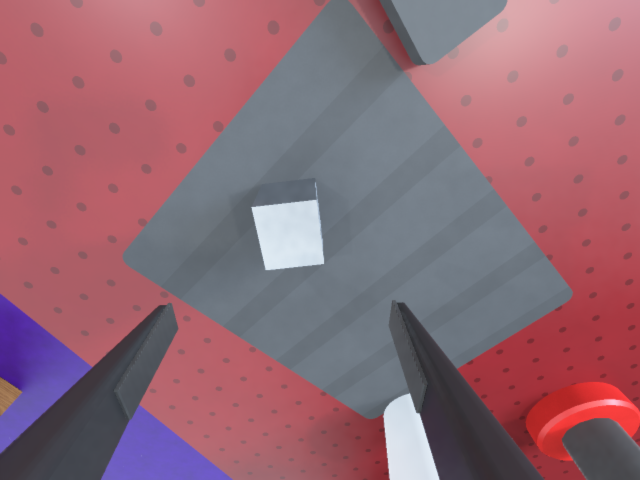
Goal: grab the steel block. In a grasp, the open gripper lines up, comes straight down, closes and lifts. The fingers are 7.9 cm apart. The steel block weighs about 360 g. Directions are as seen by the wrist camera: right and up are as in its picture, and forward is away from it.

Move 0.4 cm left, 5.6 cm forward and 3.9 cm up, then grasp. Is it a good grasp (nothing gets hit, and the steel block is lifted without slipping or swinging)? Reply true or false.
true

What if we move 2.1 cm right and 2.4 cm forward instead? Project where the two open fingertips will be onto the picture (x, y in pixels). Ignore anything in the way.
[248, 302] and [425, 300]

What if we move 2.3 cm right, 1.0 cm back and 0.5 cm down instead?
[231, 337] and [464, 334]

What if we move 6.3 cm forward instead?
[226, 288] and [365, 287]

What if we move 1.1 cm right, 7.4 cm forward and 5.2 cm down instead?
[250, 372] and [380, 370]

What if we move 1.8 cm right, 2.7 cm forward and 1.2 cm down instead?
[243, 328] and [416, 326]

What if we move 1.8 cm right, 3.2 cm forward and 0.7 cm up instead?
[244, 284] and [412, 282]

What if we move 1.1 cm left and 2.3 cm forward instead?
[174, 302] and [353, 300]

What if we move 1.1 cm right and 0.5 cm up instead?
[204, 302] and [418, 299]
